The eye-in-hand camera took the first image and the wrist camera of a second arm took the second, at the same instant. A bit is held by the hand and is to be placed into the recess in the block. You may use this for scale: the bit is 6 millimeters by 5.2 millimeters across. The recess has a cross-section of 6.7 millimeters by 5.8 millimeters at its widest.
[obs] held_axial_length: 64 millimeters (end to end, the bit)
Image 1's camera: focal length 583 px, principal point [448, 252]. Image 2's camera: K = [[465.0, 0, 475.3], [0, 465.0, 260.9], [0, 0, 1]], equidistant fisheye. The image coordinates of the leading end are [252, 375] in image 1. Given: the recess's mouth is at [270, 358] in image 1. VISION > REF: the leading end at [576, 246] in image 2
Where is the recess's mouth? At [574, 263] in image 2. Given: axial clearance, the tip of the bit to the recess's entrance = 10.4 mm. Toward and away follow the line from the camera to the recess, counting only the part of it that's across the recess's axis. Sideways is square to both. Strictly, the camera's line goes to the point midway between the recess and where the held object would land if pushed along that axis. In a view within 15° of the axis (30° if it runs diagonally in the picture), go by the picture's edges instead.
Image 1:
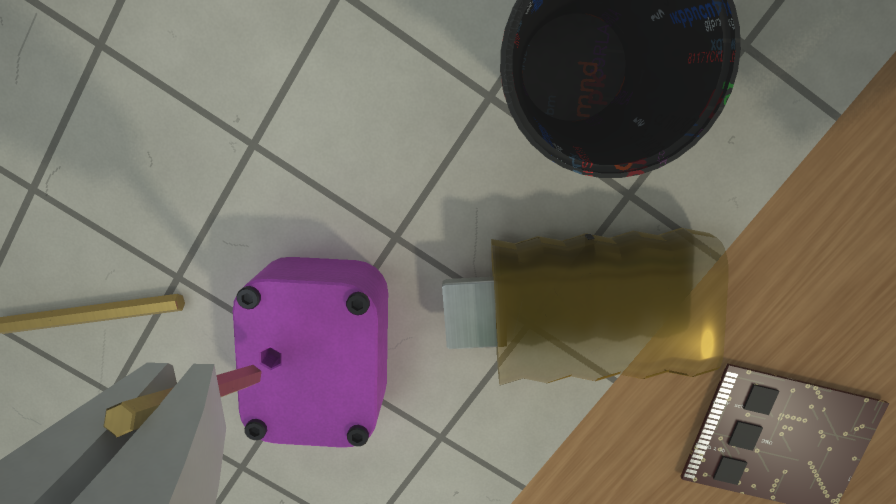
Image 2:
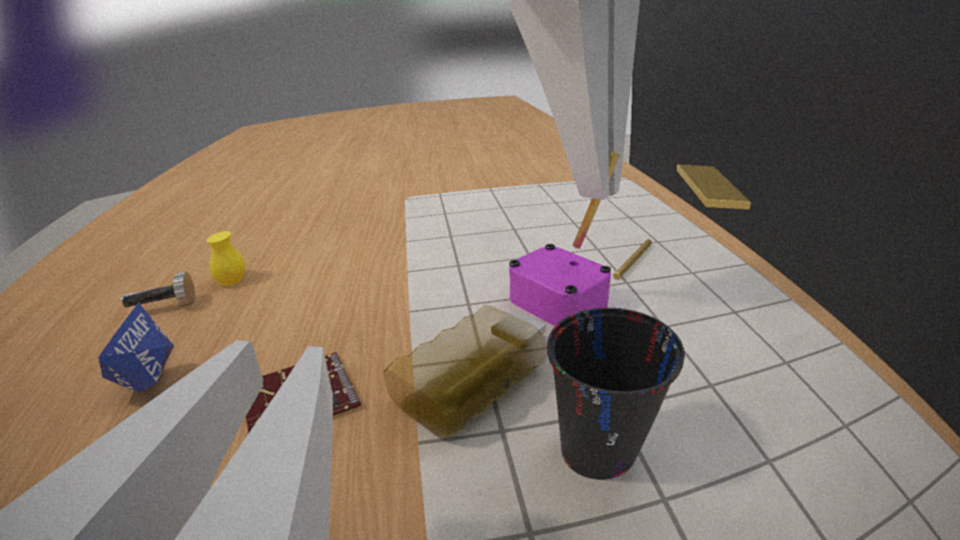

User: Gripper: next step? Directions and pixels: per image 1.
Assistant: Tilt the bit's tail end 12 degrees right and 17 degrees to the far side, pivoting on its leading end. Turn it 3 degrees counterclockwise, as seen from its tail end. Move the bit 1 mm right and 1 mm to the near side. Then push it straight in.

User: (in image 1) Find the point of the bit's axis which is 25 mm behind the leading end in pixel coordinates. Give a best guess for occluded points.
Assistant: [214, 387]

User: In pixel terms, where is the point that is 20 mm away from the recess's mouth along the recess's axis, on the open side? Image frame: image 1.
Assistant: [245, 392]

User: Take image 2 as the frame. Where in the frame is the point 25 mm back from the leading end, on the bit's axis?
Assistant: [590, 212]

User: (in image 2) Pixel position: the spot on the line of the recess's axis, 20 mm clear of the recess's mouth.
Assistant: [575, 232]

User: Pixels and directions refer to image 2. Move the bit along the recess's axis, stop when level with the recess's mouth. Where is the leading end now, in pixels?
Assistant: [575, 262]

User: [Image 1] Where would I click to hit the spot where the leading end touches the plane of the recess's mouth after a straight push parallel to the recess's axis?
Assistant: [264, 358]

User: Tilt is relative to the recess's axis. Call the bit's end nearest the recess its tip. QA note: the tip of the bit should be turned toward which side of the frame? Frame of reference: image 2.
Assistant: Right

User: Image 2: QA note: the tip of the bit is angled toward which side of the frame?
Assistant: Left
